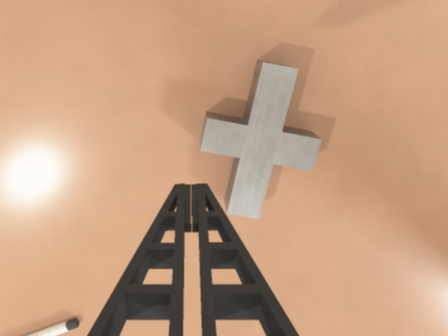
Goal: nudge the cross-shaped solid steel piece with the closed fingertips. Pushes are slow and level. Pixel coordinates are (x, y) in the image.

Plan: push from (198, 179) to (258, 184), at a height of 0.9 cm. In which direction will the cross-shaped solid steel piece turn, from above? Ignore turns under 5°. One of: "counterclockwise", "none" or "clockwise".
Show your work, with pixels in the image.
In the image, it goes mostly right.
The center of mass is at (257, 140).
The push's line passes below the center of mass.
Pushing right, below the center of mass, turns it counterclockwise.
Answer: counterclockwise
